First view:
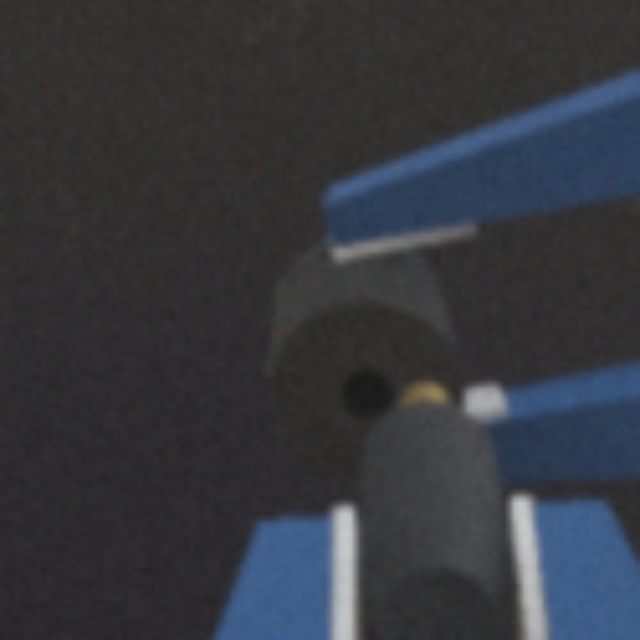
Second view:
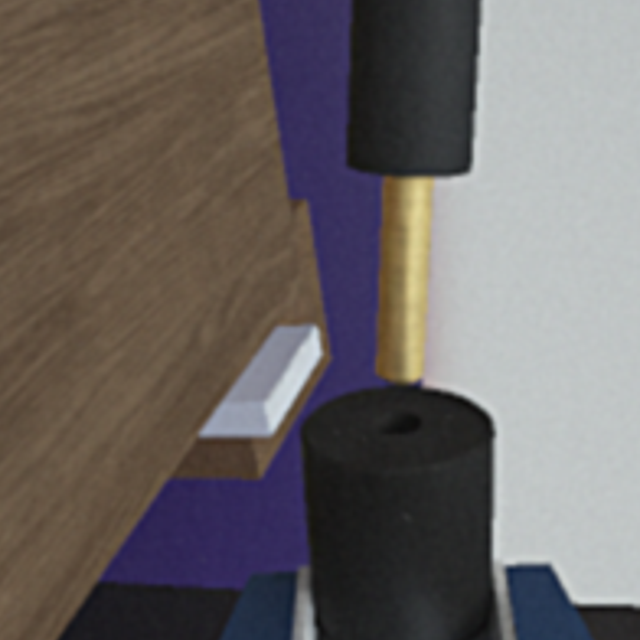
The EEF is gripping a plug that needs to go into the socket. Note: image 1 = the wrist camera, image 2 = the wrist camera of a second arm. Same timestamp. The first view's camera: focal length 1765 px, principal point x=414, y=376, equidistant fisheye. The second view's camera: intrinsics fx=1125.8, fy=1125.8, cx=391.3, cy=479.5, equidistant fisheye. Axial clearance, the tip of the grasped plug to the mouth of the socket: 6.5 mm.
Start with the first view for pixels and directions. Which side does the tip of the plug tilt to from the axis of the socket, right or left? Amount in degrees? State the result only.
right, 2 degrees

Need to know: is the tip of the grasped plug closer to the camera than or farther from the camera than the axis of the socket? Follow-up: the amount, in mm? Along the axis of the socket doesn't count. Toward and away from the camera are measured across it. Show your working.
The first view: tip at x=425, y=404, socket at x=367, y=394
The second view: tip at x=399, y=378, socket at x=397, y=423
Let g be the gap along the axis, d the offset away from the first view's camera, and s the offset to the right in the first view
s ≈ 4.8 mm
In the first view it looks 1.4 mm out along the axis: 0.3 g + 0.95 d - 0.05 s = 1.4
In the second view it looks 3.8 mm out along the axis: 0.9 g + 0.01 d - 0.44 s = 3.8
Solving: g = 6.6 mm, d = -0.3 mm
Answer: closer, 0.3 mm

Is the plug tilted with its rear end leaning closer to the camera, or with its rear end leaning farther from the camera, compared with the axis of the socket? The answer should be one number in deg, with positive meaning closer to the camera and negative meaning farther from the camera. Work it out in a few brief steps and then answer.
If it were straight, the plug would be seen about 18° from end-on
It's seen about 14° from end-on
Its rear end leans 18 - 14 = 4° closer to the camera, so its tip points farther from the camera
Answer: 4
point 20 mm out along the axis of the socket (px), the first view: x=376, y=471
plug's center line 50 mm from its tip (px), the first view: x=438, y=618
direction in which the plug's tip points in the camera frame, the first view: [-0.01, -0.23, 0.97]
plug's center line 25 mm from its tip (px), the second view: x=413, y=78
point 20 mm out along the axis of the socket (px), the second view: x=391, y=207
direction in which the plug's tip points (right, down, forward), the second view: [-0.04, 0.89, 0.45]
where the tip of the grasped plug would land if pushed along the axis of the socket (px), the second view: x=401, y=448
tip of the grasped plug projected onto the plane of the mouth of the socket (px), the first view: x=420, y=382

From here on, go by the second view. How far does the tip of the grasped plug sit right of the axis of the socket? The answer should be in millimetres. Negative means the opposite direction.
0.3

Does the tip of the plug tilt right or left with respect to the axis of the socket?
left

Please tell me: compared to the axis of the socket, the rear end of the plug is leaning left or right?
right
